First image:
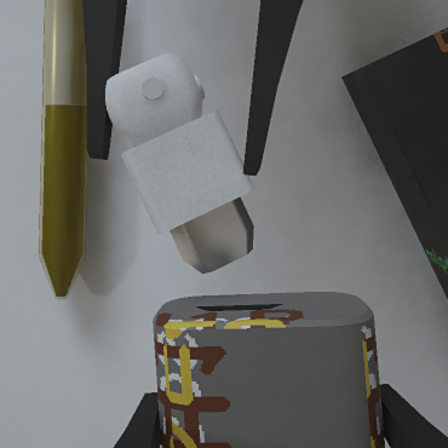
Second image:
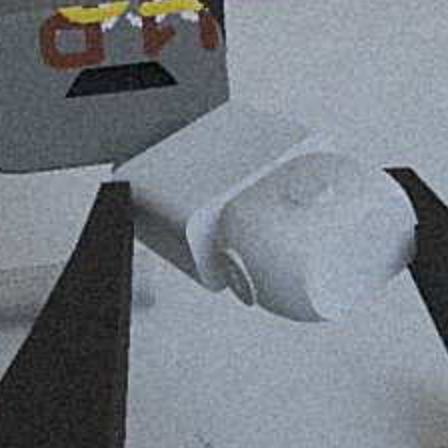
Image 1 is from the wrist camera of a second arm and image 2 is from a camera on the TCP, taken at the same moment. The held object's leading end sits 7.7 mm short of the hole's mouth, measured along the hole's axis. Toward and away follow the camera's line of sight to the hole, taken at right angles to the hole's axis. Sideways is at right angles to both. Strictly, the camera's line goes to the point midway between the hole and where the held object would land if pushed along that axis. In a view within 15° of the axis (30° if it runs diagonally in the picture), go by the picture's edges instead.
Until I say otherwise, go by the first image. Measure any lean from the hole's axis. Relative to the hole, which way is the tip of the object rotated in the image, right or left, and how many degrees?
Right, 21 degrees

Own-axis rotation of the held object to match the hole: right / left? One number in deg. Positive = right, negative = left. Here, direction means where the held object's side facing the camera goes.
-15

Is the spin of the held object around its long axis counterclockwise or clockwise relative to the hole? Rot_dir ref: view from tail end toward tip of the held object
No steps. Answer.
counterclockwise

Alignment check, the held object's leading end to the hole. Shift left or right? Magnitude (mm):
1.2 mm right

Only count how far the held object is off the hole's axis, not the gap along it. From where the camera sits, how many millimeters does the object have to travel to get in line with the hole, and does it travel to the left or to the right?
1.2 mm, to the right

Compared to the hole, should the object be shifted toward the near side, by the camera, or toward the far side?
Toward the near side, 7.2 mm.
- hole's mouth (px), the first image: (238, 307)
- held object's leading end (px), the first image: (229, 262)
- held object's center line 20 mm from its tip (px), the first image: (188, 174)
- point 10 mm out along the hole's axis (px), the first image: (234, 256)
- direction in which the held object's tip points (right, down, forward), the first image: [0.42, 0.91, -0.05]
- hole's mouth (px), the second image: (120, 78)
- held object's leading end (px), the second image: (143, 143)
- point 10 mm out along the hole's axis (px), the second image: (130, 99)
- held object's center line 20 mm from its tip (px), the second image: (223, 184)
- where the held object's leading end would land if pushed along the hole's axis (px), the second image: (135, 125)
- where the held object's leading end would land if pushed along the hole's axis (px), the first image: (231, 299)

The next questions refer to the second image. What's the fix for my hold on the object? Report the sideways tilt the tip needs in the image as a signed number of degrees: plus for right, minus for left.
20°

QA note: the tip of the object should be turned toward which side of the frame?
Right
